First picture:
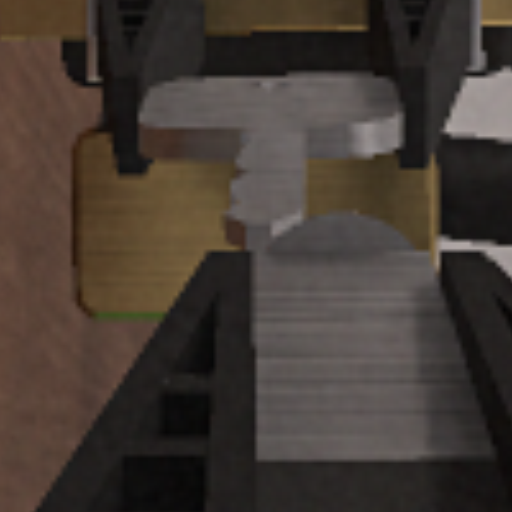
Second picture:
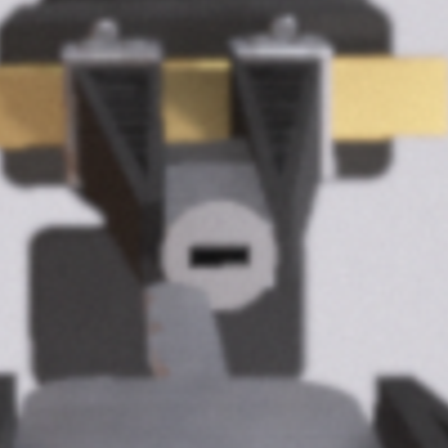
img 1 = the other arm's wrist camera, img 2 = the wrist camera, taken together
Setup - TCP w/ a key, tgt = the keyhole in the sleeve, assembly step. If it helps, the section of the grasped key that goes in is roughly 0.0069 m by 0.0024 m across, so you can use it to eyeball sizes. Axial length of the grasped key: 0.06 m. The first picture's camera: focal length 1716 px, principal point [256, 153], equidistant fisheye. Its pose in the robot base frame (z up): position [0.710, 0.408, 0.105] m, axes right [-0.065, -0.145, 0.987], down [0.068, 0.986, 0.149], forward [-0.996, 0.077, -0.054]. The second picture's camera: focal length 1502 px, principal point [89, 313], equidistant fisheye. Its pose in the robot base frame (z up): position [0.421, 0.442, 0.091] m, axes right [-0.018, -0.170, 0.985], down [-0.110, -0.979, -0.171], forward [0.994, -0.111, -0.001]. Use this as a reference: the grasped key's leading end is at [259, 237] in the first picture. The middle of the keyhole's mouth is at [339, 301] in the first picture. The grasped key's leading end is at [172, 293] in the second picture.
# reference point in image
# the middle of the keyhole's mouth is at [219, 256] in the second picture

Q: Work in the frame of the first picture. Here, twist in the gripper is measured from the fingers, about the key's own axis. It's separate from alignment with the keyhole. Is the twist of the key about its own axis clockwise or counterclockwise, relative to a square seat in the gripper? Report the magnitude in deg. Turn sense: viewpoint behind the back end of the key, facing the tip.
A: 0.0°
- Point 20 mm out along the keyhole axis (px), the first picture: [327, 218]
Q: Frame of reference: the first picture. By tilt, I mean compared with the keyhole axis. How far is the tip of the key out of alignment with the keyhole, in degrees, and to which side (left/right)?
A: 1.7 degrees, left
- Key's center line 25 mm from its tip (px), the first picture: [266, 163]
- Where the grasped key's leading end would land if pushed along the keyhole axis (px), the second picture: [171, 255]
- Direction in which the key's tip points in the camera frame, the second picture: [0.01, -0.27, 0.96]
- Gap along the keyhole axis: 16 mm
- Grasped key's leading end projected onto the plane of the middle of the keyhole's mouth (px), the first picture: [260, 304]
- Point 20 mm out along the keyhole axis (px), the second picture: [226, 306]
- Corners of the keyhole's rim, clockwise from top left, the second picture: [187, 245], [250, 243], [251, 266], [187, 268]
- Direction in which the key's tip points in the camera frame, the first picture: [-0.03, 0.23, -0.97]
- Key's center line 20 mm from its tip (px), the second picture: [180, 349]
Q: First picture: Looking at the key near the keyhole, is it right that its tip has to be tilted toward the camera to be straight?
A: No
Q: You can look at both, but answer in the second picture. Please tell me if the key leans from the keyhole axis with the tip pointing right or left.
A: Left
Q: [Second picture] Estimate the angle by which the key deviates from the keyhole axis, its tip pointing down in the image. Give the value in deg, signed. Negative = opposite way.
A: +1.5
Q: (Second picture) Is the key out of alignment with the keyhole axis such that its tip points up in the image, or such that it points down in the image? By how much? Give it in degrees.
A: 1.5° down
